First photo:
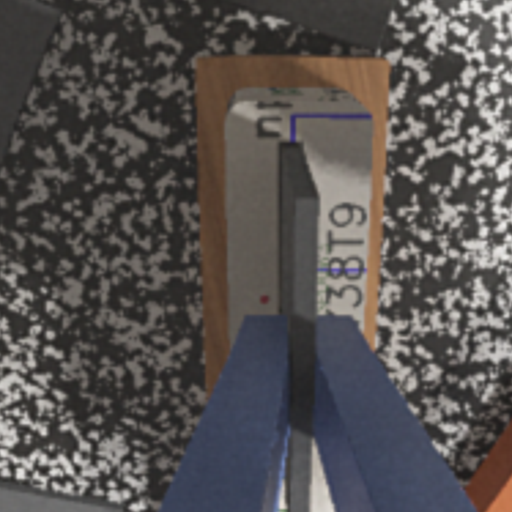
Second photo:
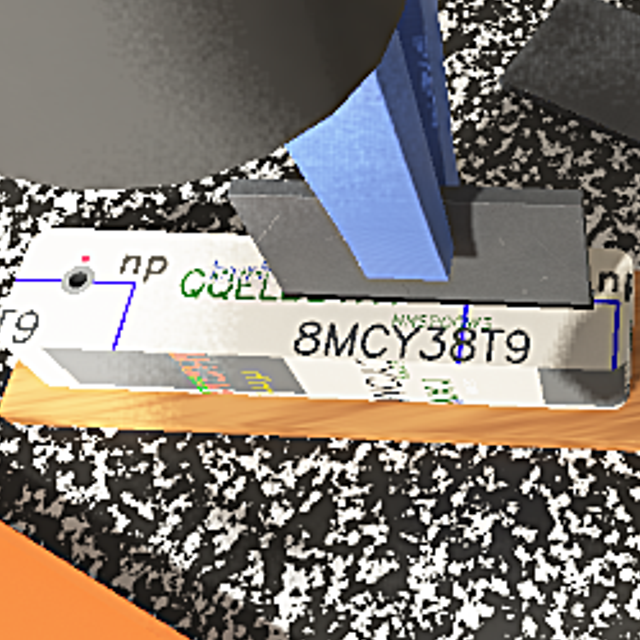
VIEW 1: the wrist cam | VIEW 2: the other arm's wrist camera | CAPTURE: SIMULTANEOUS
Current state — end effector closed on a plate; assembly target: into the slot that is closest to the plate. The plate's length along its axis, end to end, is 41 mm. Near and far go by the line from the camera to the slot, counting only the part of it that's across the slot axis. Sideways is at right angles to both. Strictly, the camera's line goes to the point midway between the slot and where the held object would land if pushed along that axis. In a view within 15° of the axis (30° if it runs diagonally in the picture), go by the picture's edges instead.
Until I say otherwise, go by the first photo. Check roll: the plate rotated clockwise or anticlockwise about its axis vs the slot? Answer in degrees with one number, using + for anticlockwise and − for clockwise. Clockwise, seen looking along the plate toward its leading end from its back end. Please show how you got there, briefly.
Across its leading end, its midline runs from (281, 302) to (299, 302)
Matched to the slot, that would run from (281, 302) to (299, 302)
So it's rolled about 0°
=> 0

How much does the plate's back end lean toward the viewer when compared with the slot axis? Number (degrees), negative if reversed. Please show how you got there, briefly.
Leading end at (290, 302)
30 mm back along its center line: (299, 366)
If it were straight, that would be at (299, 366)
The difference has a component of 0.1 px toward the viewer
At about 4.85 px/mm, that's 0.1 / 4.85 = 0.0 mm
Its back end leans asin(0.0 / 30) = 0° that way
=> 0

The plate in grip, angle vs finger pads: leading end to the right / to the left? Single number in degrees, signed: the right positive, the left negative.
-1
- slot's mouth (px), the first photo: (289, 298)
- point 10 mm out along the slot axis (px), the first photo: (291, 317)
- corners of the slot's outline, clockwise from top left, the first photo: (278, 141), (303, 141), (298, 433), (276, 434)
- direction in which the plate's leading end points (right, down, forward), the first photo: [-0.04, -0.48, 0.88]
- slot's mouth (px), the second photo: (438, 293)
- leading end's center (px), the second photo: (437, 291)
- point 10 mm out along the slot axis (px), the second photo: (431, 272)
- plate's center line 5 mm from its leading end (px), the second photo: (433, 280)
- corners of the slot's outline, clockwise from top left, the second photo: (288, 277), (594, 289), (593, 309), (283, 297)
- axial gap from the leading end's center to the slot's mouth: 1.6 mm
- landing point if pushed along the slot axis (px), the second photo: (438, 294)
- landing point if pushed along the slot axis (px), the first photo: (290, 299)
